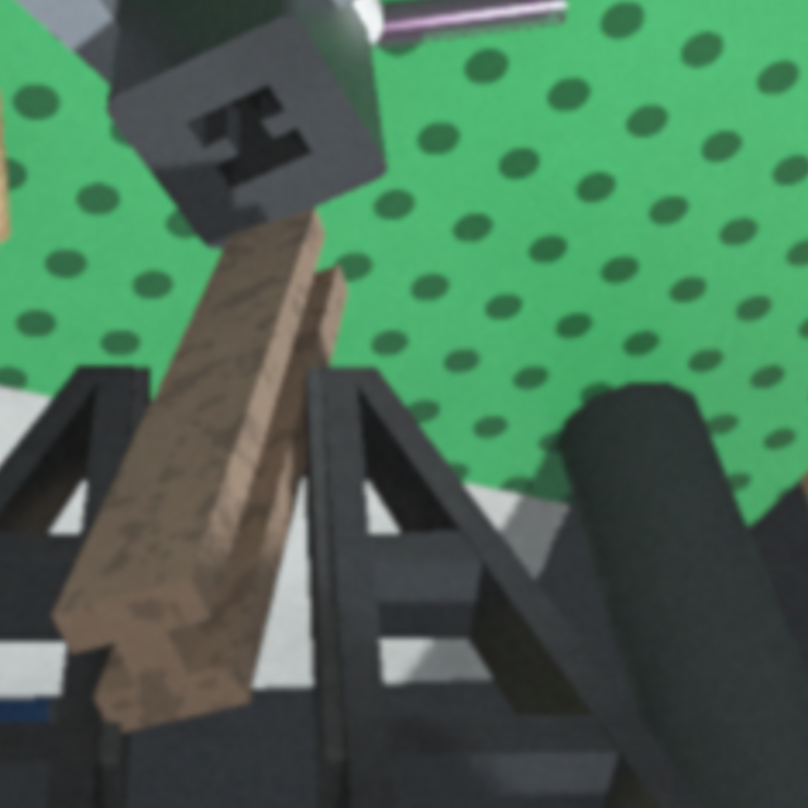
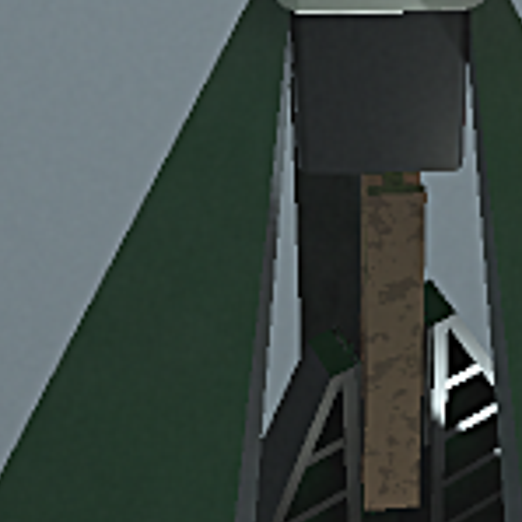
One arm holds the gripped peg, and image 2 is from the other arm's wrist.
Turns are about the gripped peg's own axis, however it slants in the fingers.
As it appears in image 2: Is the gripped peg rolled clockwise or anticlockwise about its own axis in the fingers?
Clockwise

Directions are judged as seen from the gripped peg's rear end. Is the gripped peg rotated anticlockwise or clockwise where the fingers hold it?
Anticlockwise

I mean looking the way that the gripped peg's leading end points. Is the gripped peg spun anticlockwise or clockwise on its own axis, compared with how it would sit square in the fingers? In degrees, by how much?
23° anticlockwise

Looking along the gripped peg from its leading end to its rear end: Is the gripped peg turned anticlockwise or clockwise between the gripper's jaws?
Clockwise

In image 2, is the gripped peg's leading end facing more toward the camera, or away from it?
Toward
